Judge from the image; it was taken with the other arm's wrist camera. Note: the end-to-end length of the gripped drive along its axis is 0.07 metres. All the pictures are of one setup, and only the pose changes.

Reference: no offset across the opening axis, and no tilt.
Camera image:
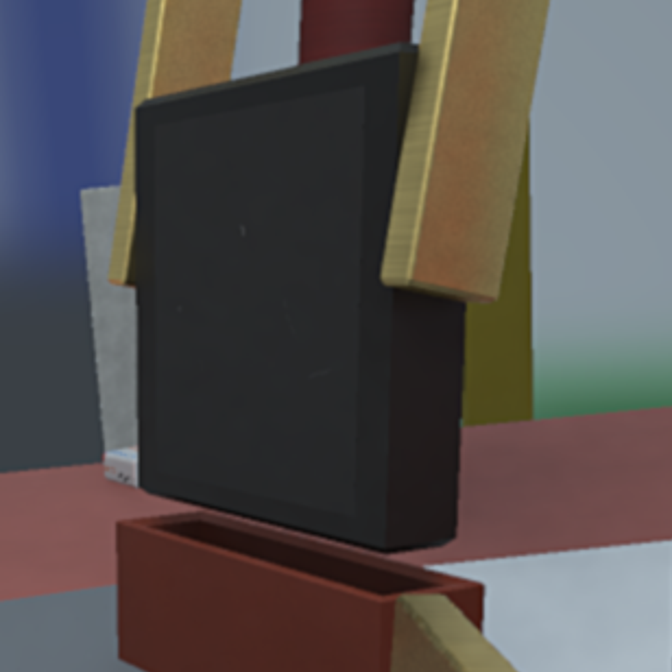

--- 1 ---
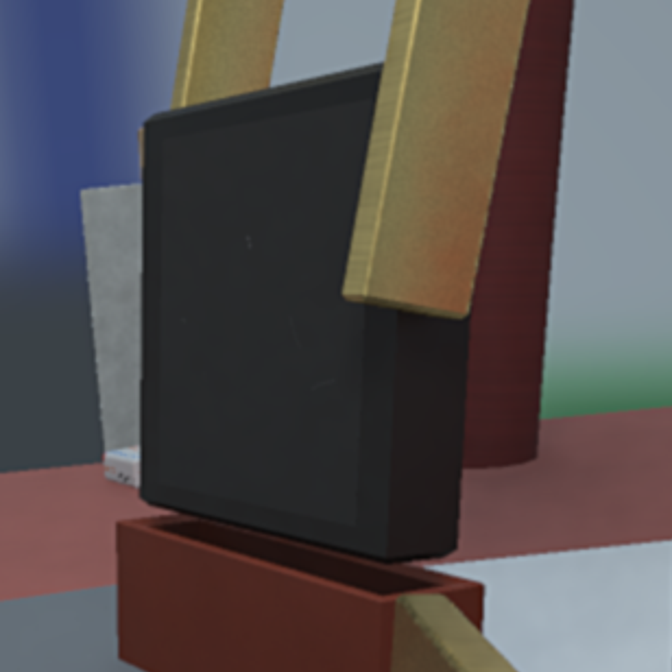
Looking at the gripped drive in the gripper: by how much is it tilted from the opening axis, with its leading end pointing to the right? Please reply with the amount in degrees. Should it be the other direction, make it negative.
-1.0

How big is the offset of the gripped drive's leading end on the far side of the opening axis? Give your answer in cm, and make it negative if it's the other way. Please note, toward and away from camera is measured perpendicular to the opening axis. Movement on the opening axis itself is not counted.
0.0

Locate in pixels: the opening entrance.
(278, 547)

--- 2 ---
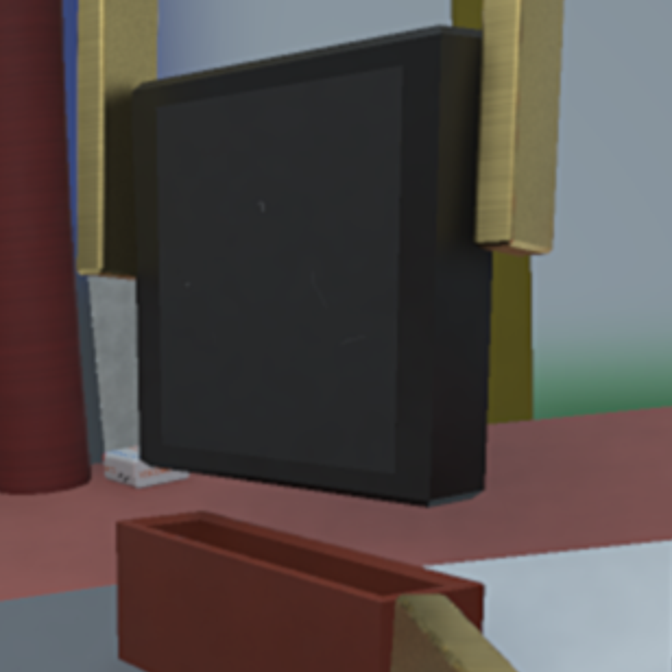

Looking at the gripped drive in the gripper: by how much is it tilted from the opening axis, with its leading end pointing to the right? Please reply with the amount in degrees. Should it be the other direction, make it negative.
0.6

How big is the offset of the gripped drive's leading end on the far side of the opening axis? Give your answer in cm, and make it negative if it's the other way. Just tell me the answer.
1.2

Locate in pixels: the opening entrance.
(278, 547)

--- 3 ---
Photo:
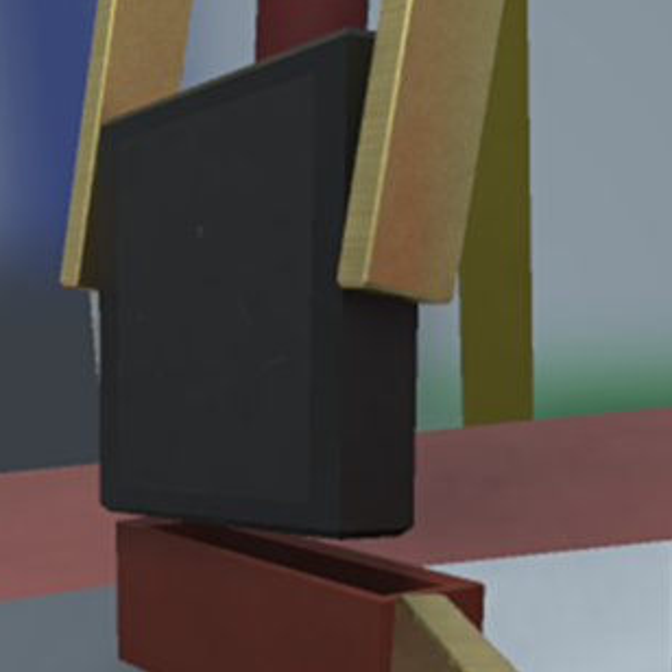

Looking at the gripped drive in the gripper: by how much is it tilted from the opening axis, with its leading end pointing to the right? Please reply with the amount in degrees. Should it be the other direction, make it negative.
0.0

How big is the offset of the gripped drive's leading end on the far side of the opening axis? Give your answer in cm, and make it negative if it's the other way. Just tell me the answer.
-0.5

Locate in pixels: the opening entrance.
(278, 547)

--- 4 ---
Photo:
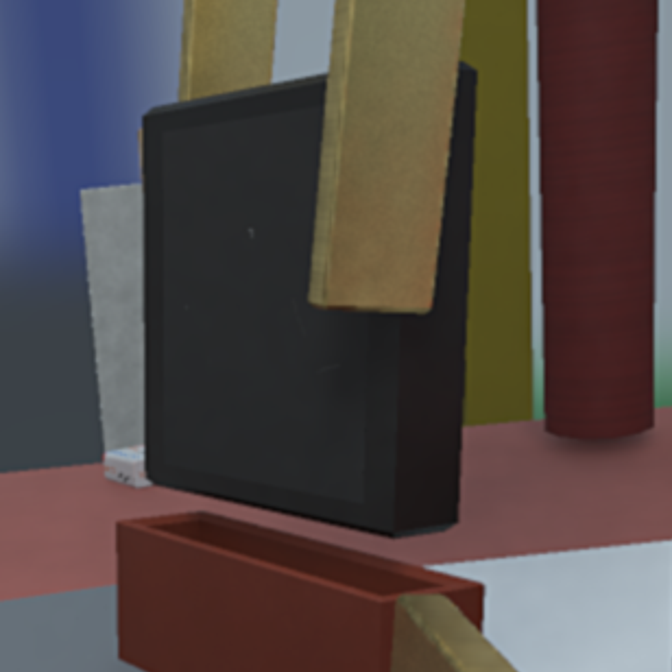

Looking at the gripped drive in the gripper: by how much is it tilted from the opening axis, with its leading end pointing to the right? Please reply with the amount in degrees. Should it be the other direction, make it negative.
-0.1

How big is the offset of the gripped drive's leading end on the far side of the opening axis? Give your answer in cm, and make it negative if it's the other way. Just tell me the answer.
1.2

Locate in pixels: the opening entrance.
(278, 547)

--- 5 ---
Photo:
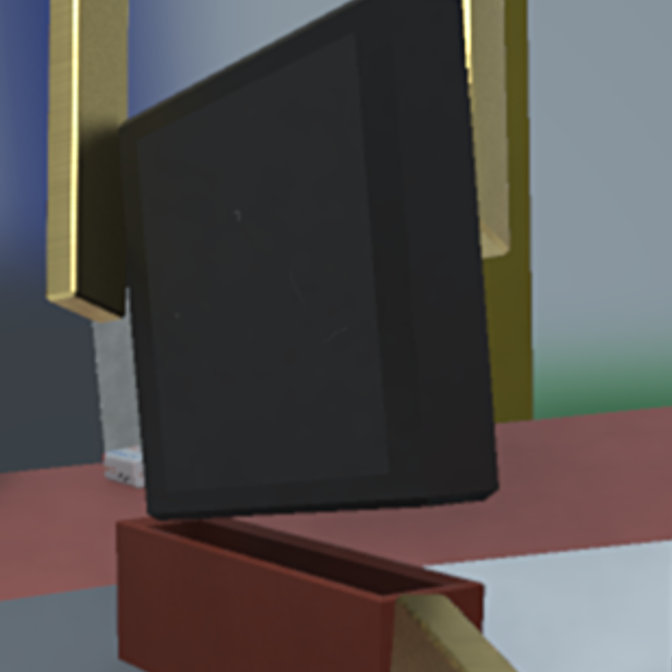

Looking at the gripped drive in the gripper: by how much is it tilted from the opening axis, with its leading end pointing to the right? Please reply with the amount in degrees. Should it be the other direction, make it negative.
5.4

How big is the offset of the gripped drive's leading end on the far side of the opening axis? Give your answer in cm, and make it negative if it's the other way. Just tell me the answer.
-1.2

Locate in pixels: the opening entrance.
(278, 547)
